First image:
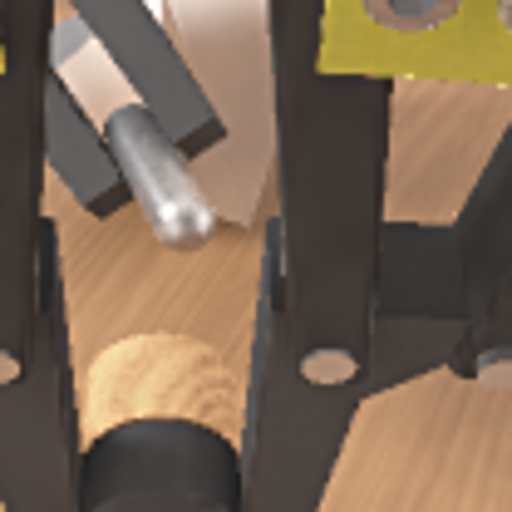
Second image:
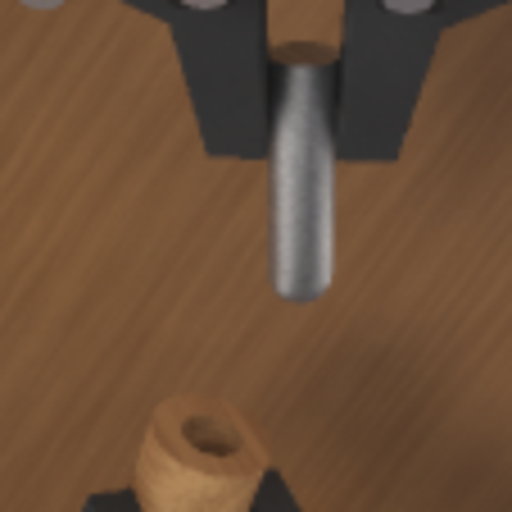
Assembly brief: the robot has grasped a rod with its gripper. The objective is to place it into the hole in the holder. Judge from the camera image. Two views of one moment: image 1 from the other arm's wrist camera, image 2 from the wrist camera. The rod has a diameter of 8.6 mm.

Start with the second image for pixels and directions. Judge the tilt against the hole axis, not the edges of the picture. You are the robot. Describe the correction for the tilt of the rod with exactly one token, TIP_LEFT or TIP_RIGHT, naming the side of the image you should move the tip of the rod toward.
TIP_LEFT

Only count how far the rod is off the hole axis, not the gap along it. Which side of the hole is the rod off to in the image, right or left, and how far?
Right, 5 mm

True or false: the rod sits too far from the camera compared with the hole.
True

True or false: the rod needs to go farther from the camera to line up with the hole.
False

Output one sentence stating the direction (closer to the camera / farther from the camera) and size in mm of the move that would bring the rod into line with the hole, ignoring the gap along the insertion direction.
Move it 1 mm closer to the camera.

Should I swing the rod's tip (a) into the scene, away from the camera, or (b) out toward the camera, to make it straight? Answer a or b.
b

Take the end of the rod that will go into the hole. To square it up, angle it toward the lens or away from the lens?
Toward the lens
